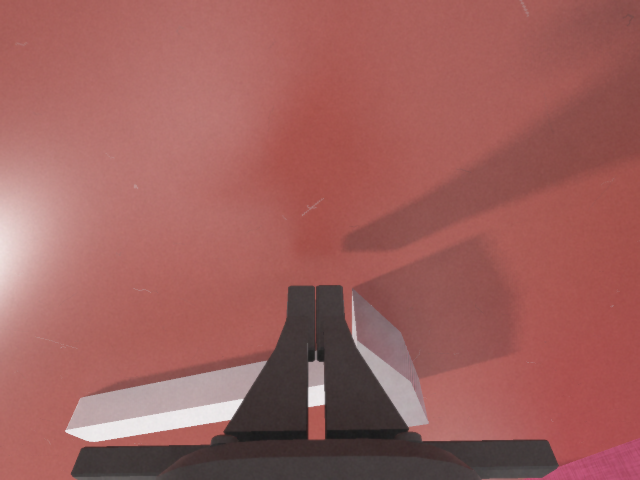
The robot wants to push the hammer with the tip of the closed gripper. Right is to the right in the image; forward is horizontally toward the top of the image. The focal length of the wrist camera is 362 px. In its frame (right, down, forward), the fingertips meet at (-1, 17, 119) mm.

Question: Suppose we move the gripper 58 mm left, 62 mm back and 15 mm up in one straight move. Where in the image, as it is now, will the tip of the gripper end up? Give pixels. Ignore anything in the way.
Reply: (178, 414)

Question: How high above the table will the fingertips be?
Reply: 25 mm

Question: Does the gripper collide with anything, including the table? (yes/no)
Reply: no
